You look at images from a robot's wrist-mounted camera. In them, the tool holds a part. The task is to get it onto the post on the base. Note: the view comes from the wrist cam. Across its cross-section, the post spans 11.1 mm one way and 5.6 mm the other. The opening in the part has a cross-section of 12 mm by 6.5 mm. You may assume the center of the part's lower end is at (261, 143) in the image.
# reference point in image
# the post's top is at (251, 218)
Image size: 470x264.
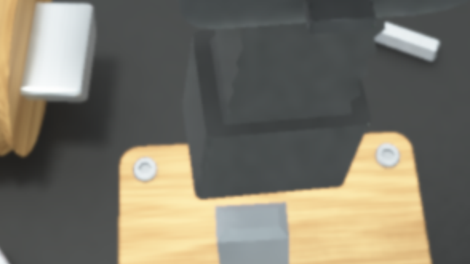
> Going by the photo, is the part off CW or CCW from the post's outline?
It's off 5° CCW.
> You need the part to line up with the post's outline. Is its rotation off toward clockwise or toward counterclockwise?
It's off toward counterclockwise.
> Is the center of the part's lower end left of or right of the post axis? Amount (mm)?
right, 2 mm
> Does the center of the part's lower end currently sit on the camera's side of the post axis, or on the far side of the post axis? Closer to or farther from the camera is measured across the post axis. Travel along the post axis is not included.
camera's side
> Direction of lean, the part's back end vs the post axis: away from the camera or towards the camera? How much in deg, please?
away, 2 degrees
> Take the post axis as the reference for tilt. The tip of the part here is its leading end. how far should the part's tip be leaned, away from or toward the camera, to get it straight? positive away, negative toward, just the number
+2°
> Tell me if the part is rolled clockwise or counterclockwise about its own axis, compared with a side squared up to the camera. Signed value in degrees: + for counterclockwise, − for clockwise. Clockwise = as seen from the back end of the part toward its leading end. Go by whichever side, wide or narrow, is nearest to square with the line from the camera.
24
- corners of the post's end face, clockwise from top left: (223, 211), (277, 208), (279, 226), (224, 229)
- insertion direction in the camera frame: [0.06, 0.62, 0.78]
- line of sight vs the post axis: 20 degrees
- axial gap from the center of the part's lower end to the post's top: 30 mm
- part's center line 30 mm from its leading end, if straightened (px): (258, 30)
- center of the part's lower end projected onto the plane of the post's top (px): (264, 225)
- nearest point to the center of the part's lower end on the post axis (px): (246, 135)
